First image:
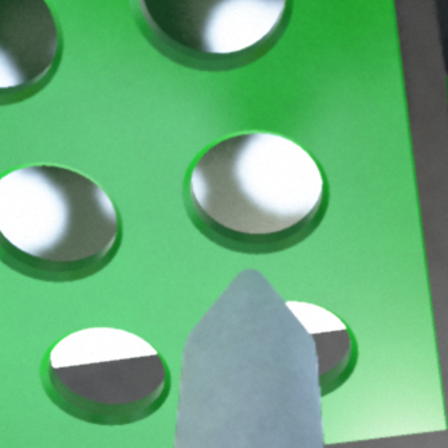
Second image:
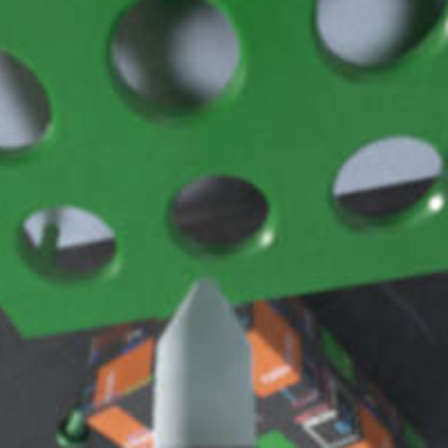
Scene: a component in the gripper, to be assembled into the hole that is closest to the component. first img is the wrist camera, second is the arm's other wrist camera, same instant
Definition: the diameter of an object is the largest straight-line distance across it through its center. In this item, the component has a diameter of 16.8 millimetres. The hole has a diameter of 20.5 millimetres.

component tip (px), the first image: (250, 280)
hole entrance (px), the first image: (255, 194)
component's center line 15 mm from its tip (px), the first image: (249, 355)
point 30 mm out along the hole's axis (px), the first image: (248, 324)
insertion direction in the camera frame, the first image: [0.00, -0.48, 0.88]
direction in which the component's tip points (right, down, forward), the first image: [-0.04, -0.48, 0.87]
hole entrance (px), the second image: (220, 221)
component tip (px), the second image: (205, 285)
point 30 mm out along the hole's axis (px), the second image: (221, 337)
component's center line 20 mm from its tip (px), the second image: (205, 373)
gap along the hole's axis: 17.6 mm
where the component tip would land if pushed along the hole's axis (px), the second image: (206, 221)
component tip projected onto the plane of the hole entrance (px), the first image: (254, 210)

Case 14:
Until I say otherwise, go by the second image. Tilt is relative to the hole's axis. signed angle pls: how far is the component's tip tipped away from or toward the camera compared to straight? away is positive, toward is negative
-2°

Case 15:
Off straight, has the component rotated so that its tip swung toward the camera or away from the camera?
Toward the camera

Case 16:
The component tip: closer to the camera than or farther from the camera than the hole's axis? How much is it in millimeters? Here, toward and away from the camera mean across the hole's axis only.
0.1 mm closer

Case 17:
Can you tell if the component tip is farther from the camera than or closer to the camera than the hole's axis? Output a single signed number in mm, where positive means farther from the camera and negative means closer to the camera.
-0.1

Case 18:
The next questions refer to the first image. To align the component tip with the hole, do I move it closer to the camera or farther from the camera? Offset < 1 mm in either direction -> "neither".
closer

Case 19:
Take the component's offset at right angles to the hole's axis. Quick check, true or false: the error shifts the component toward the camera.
False
